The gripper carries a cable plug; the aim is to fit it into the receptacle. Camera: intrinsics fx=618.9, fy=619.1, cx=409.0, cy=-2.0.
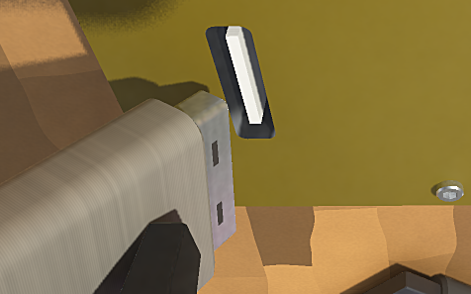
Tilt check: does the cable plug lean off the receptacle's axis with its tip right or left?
right

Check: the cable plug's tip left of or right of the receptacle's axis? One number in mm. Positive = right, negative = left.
-0.6

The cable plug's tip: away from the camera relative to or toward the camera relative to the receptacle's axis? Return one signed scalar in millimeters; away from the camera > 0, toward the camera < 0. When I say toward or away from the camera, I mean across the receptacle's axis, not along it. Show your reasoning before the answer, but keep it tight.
Tip at (219, 164), receptacle at (243, 87)
Gap along the axis ≈ 7.4 mm
Pushed straight in, it lands at (230, 119)
Its miss has a component of 33.9 px away from the camera
Scale that way ≈ 4.42 px/mm
Offset = 33.9 / 4.42 = 7.7 mm
Final answer: 7.7

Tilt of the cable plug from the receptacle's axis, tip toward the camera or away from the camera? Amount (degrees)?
7° away

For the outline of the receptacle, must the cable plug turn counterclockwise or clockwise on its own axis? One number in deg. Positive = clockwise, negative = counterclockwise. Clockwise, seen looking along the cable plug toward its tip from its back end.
0
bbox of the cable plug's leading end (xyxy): [198, 86, 237, 234]
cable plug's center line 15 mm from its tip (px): (124, 236)
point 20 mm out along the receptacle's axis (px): (208, 224)
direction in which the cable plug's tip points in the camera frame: [0.49, -0.34, 0.80]
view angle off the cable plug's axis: 59°
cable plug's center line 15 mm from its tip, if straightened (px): (190, 274)
